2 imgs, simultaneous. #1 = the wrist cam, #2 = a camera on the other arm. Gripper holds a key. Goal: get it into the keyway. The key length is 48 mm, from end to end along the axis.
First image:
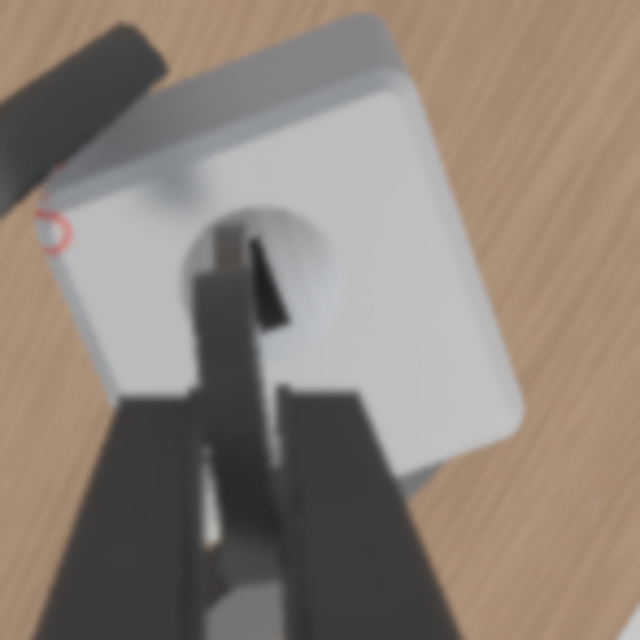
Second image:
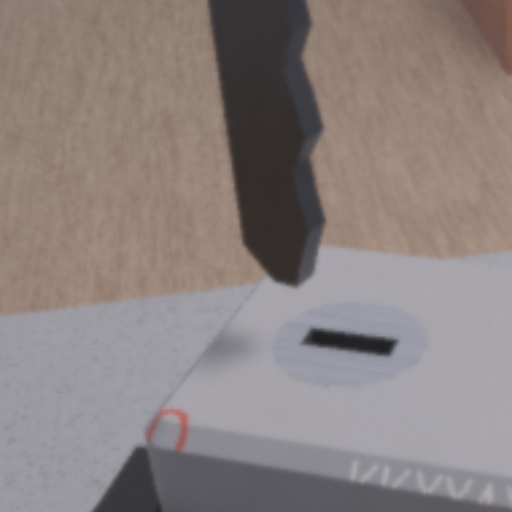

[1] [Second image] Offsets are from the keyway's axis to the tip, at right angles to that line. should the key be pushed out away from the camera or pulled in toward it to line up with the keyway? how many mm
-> pulled in toward the camera, 1.2 mm
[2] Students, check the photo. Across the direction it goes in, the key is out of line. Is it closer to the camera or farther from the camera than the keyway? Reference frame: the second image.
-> Farther
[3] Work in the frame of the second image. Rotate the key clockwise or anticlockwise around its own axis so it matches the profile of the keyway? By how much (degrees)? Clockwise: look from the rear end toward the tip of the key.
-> anticlockwise, 14°
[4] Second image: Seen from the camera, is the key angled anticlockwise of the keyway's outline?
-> No
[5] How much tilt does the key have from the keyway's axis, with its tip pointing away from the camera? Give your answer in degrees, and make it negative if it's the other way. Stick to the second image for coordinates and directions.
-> 0
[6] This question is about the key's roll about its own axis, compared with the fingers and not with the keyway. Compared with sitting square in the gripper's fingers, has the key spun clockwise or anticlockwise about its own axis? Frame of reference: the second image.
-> anticlockwise
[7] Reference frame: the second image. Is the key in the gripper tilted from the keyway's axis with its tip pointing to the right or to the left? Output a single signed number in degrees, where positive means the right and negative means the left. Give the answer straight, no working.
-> 0
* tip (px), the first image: (235, 263)
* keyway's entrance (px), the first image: (260, 285)
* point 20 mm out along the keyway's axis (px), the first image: (265, 360)
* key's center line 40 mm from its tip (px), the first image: (239, 437)
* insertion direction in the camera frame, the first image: [-0.01, -0.41, 0.91]
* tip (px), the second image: (293, 278)
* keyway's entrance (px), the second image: (349, 342)
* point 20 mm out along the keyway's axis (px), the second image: (331, 134)
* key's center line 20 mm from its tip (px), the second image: (267, 53)
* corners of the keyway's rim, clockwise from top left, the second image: (311, 327), (399, 339), (389, 357), (299, 344)
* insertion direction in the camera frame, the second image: [0.05, 0.77, 0.64]
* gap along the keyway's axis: 6.5 mm
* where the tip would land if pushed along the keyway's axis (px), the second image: (300, 340)
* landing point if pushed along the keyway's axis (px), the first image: (234, 241)
